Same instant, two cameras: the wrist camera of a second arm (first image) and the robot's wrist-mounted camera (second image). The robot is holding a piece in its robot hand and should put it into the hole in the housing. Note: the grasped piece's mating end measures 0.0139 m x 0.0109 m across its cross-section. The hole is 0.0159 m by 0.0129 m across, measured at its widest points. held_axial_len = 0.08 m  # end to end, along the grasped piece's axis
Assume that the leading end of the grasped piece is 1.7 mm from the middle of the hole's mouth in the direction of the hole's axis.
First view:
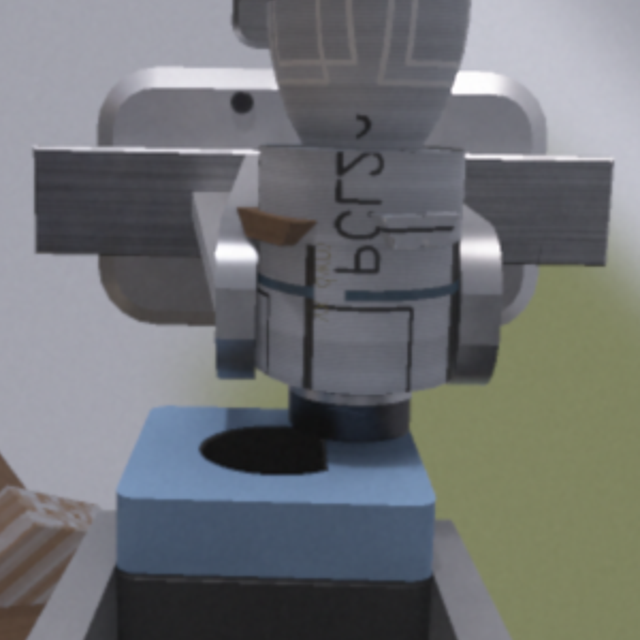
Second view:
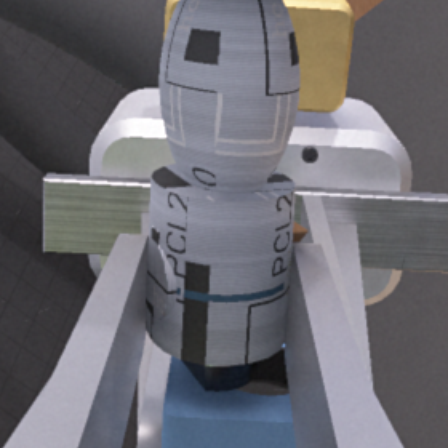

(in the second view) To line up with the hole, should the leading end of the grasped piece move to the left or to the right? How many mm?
8.0 mm right
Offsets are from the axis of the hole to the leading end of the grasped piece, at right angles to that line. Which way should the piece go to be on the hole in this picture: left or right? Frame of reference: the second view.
right
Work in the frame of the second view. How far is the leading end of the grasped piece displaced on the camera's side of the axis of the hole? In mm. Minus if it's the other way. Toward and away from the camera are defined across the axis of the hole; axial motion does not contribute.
4.5
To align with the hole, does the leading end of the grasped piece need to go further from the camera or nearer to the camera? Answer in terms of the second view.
Further
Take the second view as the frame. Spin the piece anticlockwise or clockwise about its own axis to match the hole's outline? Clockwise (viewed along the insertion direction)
Clockwise
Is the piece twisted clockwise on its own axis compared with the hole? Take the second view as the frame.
No
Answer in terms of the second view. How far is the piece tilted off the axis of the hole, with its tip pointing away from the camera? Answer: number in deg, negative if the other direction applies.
0
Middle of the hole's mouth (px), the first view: [276, 449]
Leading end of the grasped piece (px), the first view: [350, 423]
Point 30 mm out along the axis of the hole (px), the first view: [282, 165]
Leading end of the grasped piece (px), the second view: [213, 368]
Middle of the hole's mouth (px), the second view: [264, 367]
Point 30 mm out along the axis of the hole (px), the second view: [275, 186]
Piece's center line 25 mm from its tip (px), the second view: [221, 212]
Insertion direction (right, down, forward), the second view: [-0.05, 0.99, 0.16]
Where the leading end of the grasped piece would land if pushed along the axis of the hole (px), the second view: [213, 378]
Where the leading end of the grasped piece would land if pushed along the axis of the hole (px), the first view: [350, 438]
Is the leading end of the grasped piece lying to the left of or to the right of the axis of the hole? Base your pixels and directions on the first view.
Right
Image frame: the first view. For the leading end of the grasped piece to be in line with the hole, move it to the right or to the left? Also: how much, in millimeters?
8.0 mm left
